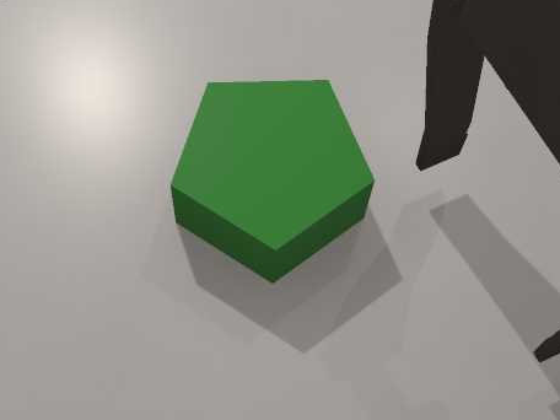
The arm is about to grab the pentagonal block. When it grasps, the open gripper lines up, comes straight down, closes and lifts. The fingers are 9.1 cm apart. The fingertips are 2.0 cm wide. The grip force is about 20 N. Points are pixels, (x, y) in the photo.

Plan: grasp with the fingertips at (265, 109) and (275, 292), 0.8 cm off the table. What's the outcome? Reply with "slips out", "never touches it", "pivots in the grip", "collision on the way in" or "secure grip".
secure grip
